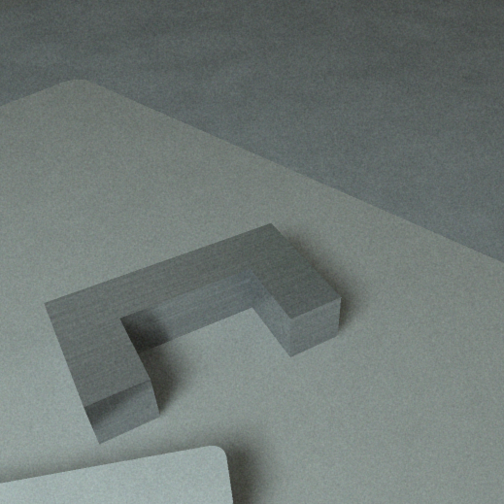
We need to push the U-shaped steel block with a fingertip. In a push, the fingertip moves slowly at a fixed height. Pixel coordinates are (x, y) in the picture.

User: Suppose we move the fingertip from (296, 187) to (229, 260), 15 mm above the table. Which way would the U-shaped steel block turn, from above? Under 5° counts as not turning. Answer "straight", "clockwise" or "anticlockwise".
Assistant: clockwise
